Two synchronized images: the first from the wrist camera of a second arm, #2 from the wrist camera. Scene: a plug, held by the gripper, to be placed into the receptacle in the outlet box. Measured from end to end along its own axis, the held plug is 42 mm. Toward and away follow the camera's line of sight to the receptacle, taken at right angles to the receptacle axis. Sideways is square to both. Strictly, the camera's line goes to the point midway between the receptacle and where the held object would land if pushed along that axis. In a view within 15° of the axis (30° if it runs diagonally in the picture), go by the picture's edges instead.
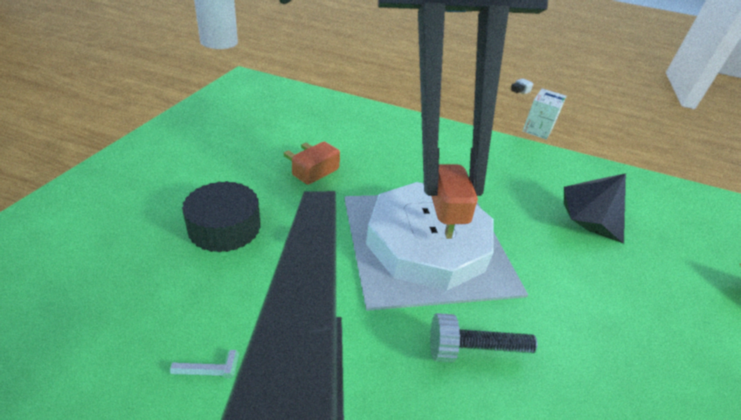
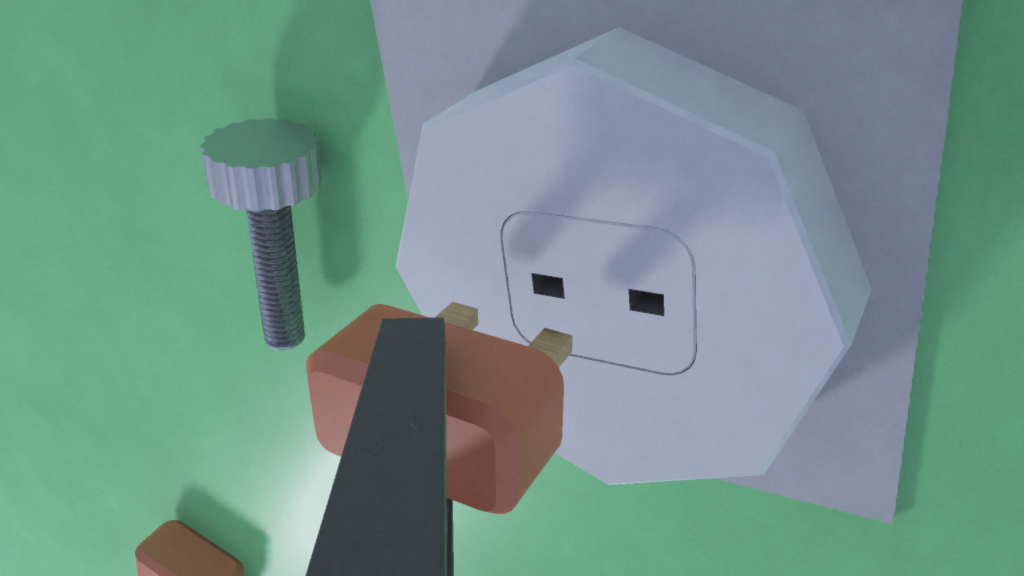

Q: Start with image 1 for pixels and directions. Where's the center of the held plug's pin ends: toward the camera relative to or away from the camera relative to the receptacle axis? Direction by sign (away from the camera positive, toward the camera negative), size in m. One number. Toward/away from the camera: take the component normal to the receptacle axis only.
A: -0.0118
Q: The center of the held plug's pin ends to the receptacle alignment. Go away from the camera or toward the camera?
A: Away
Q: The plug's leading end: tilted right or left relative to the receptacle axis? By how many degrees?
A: 2.6° right
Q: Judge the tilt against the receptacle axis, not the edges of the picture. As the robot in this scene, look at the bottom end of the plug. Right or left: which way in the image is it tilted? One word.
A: right
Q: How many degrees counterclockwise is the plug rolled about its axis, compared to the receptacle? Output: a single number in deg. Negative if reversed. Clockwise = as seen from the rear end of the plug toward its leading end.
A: -6.0
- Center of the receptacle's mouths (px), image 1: [429, 220]
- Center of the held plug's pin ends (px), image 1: [445, 226]
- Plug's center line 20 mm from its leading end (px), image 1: [449, 205]
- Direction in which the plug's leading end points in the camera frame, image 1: [-0.05, 0.77, 0.64]
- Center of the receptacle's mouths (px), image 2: [595, 293]
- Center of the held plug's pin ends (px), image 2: [511, 324]
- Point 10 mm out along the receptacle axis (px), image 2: [575, 318]
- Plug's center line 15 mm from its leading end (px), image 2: [476, 361]
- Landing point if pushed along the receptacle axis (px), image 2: [529, 305]
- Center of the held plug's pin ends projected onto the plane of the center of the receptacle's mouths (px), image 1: [442, 234]
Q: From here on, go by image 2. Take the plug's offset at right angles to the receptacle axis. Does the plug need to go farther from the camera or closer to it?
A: Closer to the camera, by 14.5 mm.
